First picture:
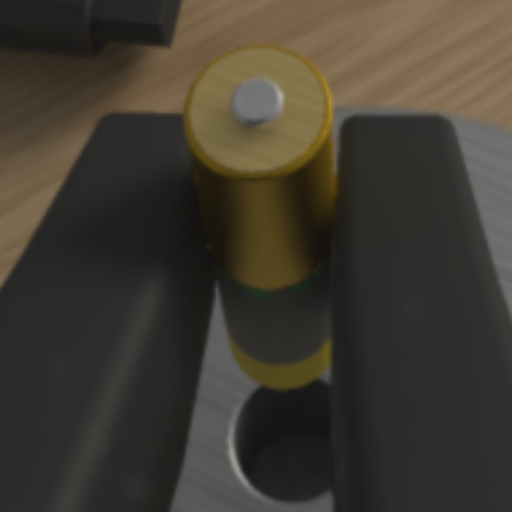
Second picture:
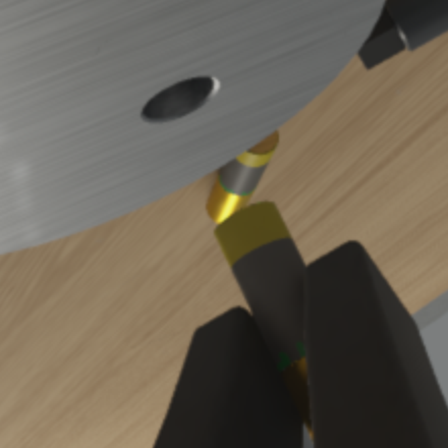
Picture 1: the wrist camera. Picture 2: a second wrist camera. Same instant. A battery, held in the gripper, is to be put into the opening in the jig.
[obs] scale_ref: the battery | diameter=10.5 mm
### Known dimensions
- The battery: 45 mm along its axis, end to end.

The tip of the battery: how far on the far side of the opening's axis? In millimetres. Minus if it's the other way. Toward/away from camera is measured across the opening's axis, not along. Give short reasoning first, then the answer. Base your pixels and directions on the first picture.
The first picture: tip at (285, 331), opening at (293, 434)
The second picture: tip at (243, 216), opening at (180, 100)
Let g be the gap along the axis, d the offset away from the first picture's camera, and s the offset to the right in the first picture
s ≈ 0.5 mm
In the first picture it looks 8.7 mm out along the axis: 0.28 g + 0.96 d - 0.01 s = 8.7
In the second picture it looks 20.2 mm out along the axis: 0.92 g + 0.35 d + 0.18 s = 20.2
Solving: g = 20.7 mm, d = 3.0 mm
Answer: 3.0
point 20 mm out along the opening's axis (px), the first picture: (284, 368)
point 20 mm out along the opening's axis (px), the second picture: (233, 210)
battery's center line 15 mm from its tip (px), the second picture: (285, 303)
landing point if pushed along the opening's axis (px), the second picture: (188, 104)
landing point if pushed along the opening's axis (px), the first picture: (294, 402)
